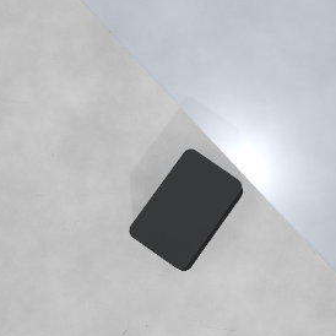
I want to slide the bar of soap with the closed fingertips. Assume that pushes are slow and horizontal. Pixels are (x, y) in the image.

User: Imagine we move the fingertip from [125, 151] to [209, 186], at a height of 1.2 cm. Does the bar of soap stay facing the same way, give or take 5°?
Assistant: No.

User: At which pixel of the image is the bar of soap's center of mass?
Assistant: [187, 210]

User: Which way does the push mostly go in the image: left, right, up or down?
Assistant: right
